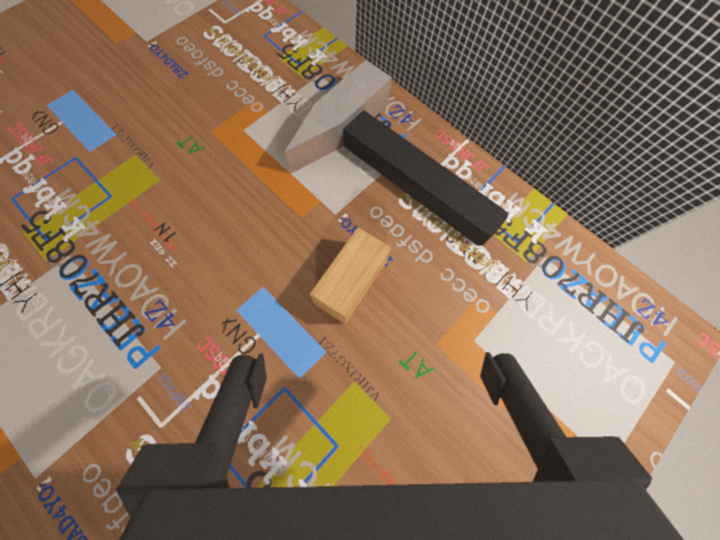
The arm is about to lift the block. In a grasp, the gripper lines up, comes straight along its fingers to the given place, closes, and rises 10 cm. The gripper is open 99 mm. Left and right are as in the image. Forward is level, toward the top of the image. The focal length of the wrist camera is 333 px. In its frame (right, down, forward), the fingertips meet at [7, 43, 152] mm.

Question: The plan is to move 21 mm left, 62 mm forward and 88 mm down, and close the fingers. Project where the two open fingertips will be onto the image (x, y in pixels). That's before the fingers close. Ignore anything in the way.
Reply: [271, 284] and [401, 285]

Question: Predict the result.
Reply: It's held firmly, and lifts cleanly.

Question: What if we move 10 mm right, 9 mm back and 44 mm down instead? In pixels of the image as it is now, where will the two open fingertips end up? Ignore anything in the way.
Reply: [299, 385] and [470, 383]

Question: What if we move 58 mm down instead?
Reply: [287, 369] and [446, 367]
